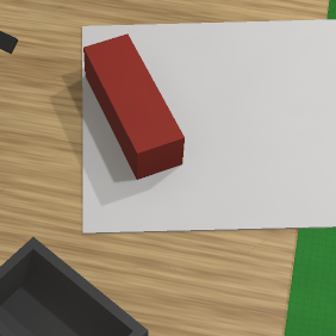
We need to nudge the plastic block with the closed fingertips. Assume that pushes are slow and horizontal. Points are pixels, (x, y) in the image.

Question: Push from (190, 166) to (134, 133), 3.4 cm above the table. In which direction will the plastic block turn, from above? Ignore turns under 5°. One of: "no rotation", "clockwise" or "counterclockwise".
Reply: clockwise

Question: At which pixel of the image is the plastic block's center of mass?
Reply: (132, 105)

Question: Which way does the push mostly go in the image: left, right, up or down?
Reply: left
